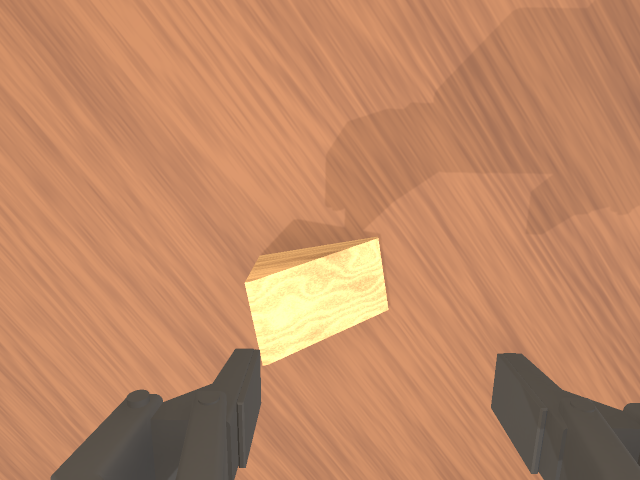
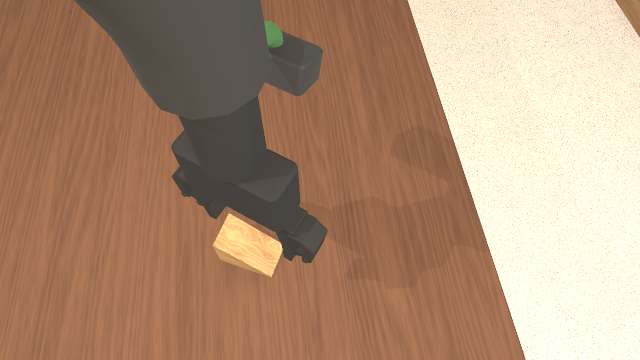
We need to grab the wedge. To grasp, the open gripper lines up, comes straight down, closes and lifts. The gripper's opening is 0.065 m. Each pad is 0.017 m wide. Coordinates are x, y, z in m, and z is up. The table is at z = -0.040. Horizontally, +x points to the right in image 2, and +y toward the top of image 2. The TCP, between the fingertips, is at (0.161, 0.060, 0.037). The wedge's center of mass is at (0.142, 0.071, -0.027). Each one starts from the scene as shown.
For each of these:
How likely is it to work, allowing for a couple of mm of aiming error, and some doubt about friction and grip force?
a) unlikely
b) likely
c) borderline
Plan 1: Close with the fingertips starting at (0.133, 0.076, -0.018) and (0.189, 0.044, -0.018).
a
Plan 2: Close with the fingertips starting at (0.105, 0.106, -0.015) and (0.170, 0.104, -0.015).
a
